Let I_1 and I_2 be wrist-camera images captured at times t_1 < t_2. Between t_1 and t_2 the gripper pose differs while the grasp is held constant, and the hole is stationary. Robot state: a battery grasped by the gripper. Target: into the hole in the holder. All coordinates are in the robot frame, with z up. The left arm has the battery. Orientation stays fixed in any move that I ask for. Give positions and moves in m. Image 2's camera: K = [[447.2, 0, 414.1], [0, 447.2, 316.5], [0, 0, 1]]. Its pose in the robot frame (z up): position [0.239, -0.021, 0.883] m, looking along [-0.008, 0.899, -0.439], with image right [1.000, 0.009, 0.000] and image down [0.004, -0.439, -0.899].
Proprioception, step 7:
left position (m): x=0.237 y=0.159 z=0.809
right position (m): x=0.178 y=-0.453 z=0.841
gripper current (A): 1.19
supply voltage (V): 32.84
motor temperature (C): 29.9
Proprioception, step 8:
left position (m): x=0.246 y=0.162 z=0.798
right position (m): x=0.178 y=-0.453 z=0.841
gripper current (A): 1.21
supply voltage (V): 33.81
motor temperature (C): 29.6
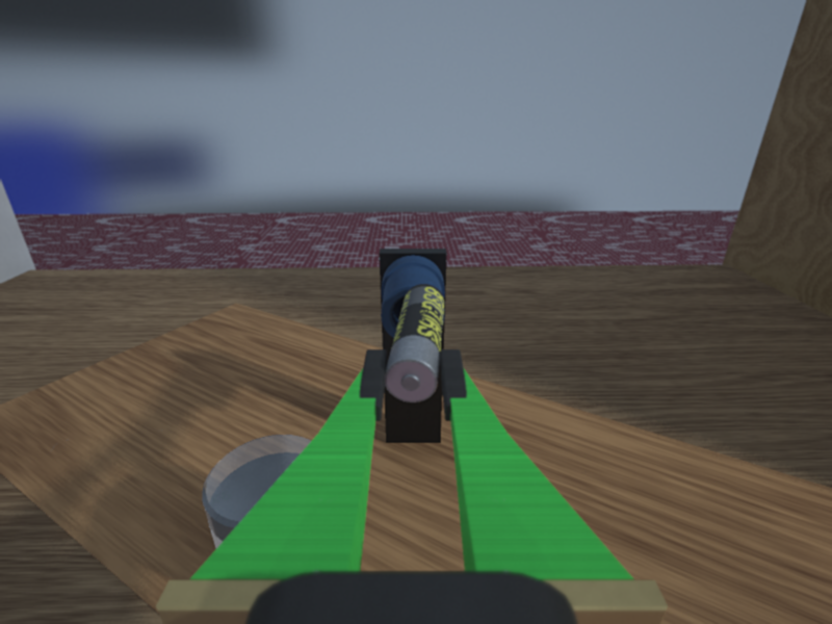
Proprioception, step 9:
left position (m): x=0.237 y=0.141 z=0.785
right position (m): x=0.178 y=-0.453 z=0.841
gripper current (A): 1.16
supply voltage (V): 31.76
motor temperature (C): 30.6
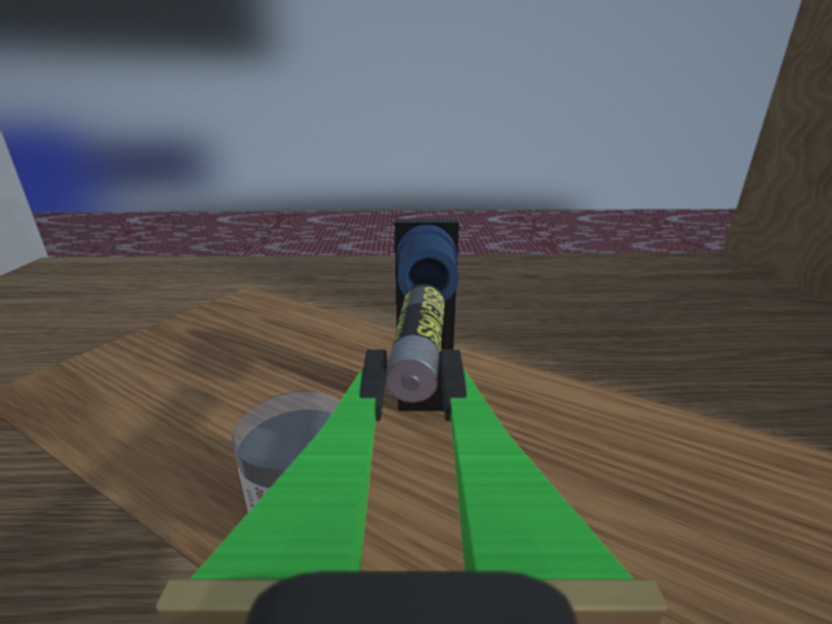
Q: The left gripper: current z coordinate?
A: 0.785 m
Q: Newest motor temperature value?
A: 30.6 C
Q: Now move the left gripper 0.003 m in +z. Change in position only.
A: x=0.000 y=0.000 z=0.003
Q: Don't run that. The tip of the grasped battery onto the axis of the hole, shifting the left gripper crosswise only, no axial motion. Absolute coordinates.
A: x=0.240 y=0.141 z=0.789
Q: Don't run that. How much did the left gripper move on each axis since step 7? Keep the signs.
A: x=0.000 y=-0.018 z=-0.024
